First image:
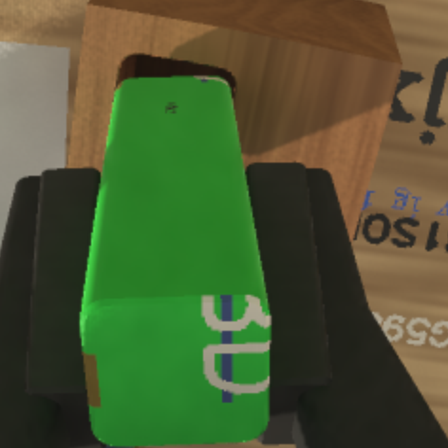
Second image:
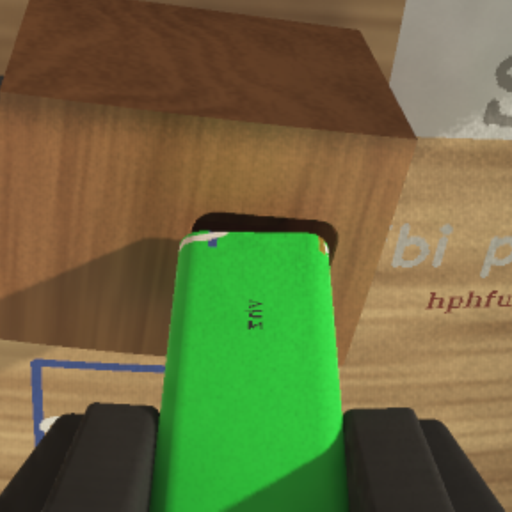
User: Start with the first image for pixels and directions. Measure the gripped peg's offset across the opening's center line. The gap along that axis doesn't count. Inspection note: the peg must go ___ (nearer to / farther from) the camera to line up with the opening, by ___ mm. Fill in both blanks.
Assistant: Nearer to, 0.9 mm
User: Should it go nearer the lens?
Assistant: Yes
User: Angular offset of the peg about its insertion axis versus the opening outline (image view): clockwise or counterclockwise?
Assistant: counterclockwise
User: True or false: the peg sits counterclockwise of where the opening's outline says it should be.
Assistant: True.
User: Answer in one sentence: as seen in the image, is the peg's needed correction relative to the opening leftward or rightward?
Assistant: Its needed correction is leftward.
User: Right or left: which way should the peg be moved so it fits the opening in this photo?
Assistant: left
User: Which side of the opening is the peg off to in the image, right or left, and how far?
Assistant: Right, 0.9 mm
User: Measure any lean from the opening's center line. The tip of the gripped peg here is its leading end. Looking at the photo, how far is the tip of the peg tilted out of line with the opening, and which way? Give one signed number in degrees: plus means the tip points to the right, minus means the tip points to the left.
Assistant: -5.8°
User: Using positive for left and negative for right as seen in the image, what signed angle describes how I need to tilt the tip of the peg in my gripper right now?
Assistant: -5.8°
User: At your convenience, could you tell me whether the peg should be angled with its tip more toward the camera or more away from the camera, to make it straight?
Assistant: Toward
